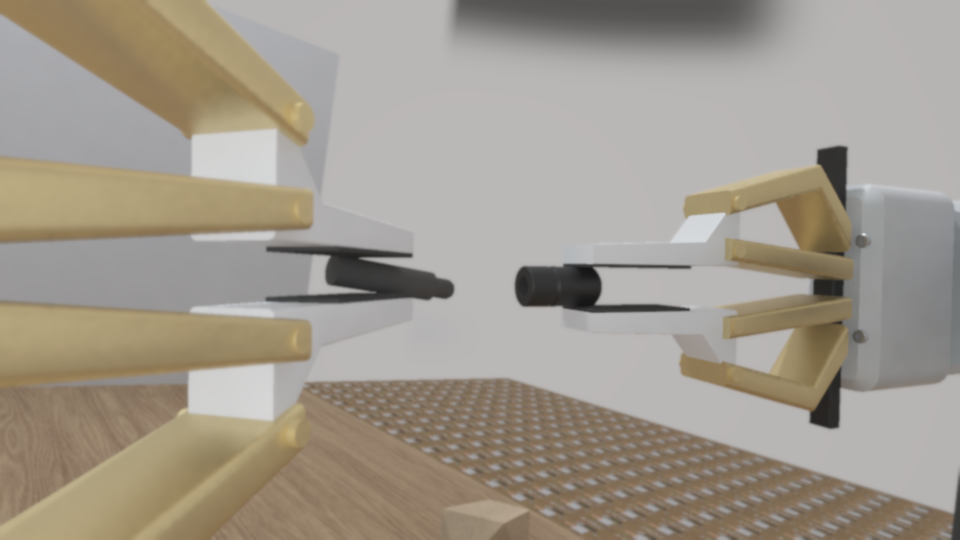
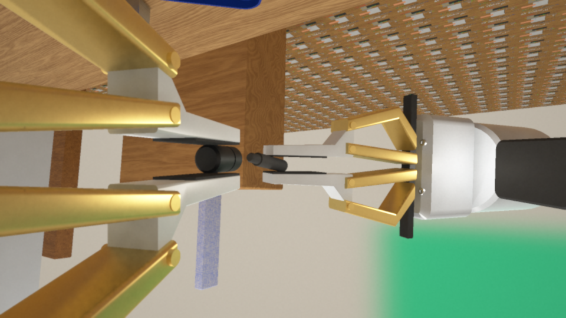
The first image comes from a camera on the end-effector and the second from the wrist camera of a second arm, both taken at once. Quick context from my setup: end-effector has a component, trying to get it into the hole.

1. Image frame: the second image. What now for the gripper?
Swing the component's back end 9° toward the top of the picture and 15° further from the camera, pivoting on its tip. Move the component 1 mm toward the bottom of the picture and 1 mm further from the camera. Then push it straight in.
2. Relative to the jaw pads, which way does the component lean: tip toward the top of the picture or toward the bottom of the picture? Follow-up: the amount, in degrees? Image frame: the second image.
8° up
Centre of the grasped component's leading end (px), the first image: x=449, y=289
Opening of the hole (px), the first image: x=523, y=286
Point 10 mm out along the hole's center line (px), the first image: x=491, y=286
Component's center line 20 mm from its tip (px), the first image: x=386, y=278
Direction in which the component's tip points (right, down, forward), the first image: [0.77, 0.16, 0.62]
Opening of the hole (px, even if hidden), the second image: x=231, y=159
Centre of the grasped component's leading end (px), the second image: x=249, y=157
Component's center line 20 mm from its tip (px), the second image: x=269, y=162
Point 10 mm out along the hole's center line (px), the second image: x=239, y=159
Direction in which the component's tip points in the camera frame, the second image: [-0.51, -0.15, -0.84]
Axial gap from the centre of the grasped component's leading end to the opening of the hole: 23 mm
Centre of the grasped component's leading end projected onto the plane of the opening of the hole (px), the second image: x=232, y=157
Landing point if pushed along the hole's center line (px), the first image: x=524, y=289
